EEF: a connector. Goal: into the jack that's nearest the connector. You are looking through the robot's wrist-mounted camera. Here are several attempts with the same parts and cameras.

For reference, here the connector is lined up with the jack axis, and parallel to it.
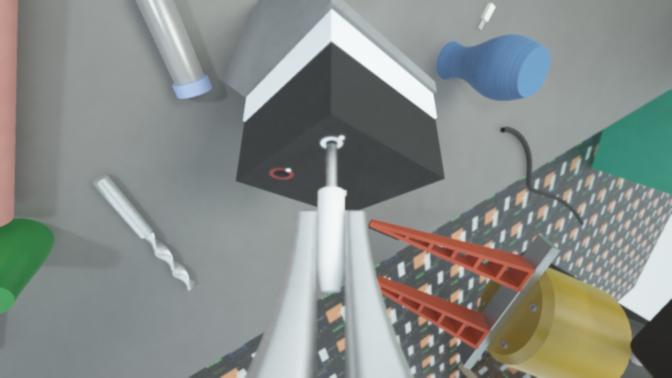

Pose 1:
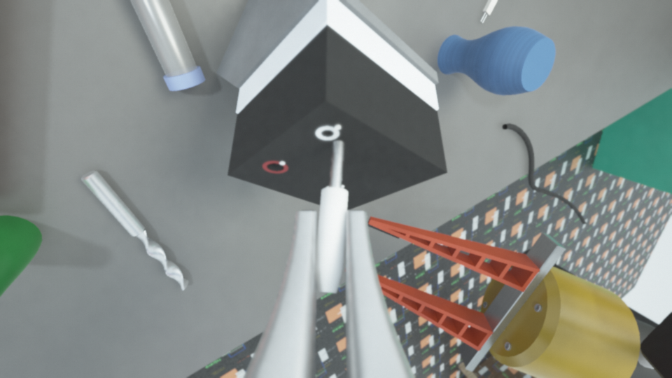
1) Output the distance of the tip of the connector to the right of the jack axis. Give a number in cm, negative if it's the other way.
0.37
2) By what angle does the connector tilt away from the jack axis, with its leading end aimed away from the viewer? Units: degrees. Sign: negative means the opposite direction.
-6
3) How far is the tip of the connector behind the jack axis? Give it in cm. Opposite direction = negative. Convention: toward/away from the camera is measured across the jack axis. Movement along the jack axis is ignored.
0.44
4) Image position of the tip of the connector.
(338, 141)

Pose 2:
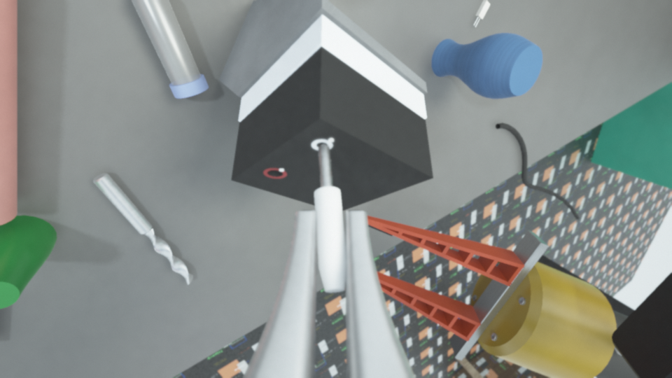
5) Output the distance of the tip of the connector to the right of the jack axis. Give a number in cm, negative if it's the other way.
0.06
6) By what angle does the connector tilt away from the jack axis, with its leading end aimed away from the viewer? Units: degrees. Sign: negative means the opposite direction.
4
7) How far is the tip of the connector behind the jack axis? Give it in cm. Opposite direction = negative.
-0.33
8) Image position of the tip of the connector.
(323, 146)

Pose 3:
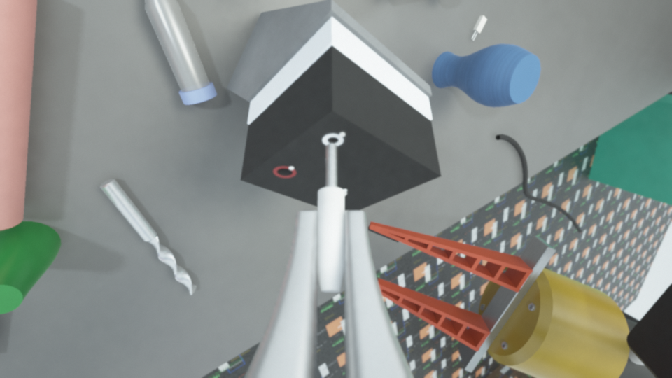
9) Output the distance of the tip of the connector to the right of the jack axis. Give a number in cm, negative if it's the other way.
-0.05
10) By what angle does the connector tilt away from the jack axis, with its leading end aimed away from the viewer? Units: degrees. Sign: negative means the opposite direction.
-2
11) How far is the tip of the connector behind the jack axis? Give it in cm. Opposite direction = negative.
-0.47
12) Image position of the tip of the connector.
(331, 145)
